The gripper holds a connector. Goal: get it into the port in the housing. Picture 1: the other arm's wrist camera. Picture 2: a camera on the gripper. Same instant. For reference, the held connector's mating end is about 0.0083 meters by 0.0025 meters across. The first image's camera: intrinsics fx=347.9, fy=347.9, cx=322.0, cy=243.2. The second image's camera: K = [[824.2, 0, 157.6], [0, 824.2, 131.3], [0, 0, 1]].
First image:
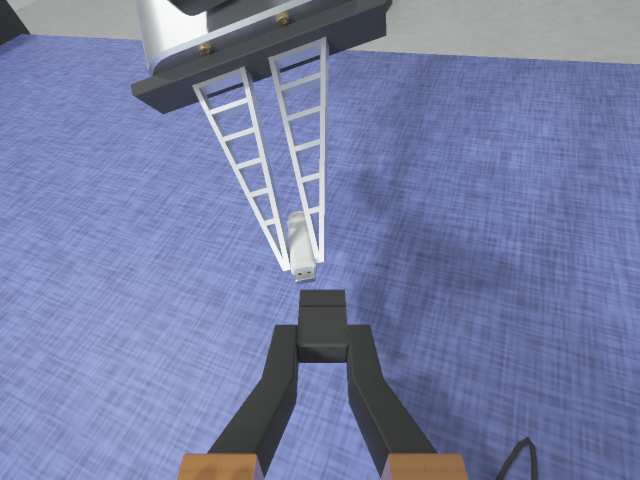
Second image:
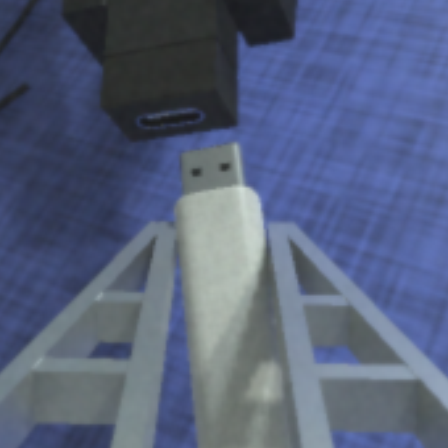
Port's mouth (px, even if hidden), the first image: (322, 298)
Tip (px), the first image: (305, 281)
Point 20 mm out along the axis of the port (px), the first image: (322, 261)
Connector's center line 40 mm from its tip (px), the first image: (298, 224)
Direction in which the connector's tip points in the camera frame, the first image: [0.12, 0.60, -0.79]
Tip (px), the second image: (209, 150)
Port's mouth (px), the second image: (169, 118)
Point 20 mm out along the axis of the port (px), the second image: (163, 257)
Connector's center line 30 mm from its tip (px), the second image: (240, 390)
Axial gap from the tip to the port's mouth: 6.8 mm
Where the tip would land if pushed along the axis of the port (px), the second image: (210, 104)
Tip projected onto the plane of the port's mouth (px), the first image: (304, 294)
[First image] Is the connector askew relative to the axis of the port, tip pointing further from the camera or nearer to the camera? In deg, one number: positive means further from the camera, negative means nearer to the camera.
-3
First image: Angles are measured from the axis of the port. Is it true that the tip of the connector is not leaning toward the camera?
No
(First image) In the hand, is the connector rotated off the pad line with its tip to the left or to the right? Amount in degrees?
Right, 7 degrees
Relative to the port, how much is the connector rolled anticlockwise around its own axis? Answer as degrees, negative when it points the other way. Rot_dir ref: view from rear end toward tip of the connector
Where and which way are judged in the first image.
-7
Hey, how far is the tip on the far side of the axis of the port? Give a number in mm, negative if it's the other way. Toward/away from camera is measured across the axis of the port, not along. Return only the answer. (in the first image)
-1.7
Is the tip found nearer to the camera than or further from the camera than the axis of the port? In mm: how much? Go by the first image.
Nearer, 1.7 mm
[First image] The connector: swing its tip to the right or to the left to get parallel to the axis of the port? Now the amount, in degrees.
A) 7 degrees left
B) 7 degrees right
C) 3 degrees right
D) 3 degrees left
A
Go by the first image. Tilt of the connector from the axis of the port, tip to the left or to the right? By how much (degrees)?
Right, 7 degrees
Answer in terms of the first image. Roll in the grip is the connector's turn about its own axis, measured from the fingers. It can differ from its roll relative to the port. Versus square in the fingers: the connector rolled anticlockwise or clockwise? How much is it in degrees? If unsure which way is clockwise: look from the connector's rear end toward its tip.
Anticlockwise, 11 degrees
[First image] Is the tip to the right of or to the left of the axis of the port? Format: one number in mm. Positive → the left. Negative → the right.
+6.6
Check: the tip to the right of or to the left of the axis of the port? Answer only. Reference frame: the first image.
Left
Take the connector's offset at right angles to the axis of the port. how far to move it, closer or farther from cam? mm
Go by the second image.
farther, 4.1 mm
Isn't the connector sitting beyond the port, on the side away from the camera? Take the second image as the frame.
No
